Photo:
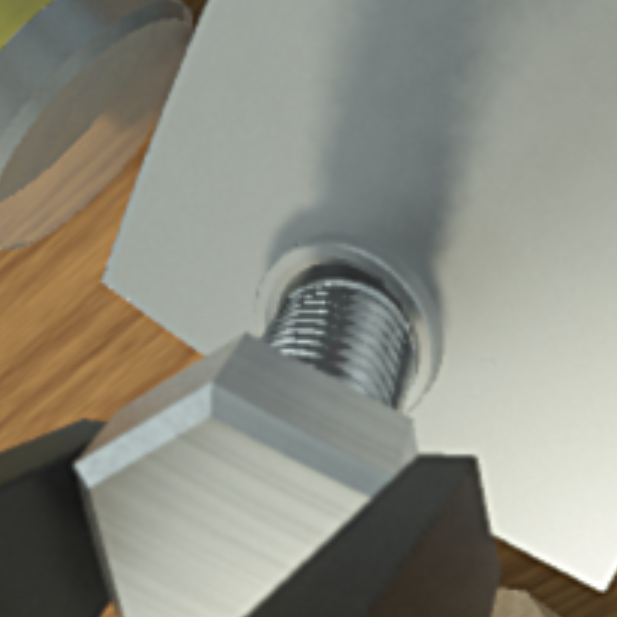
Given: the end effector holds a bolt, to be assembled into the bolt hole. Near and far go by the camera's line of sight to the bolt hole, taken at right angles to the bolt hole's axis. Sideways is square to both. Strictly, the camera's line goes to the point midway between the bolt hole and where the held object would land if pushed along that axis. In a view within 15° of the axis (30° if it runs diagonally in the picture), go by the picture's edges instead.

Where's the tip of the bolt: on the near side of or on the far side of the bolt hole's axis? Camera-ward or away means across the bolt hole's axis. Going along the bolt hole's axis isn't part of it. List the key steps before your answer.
Tip at [344, 346], bolt hole at [340, 338]
Gap along the axis ≈ 8.0 mm
Pushed straight in, it lands at [366, 324]
Its miss has a component of 28.1 px to the near side
Scale that way ≈ 5.94 px/mm
Offset = 28.1 / 5.94 = 4.7 mm
Answer: near side
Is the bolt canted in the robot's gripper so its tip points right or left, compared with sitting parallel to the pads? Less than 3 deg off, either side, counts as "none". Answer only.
left
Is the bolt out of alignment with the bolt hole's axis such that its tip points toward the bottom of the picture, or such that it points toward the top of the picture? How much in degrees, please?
up, 8 deg
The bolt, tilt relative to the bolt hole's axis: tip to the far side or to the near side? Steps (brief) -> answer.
If it were straight, the bolt would be seen about 33° from end-on
It's seen about 25° from end-on
Its back end leans 33 - 25 = 8° to the near side, so its tip points to the far side
Answer: far side
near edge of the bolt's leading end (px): [387, 301]
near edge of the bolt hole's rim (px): [385, 293]
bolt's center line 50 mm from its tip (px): [256, 541]
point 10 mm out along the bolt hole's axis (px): [312, 365]
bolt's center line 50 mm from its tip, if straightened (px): [160, 532]
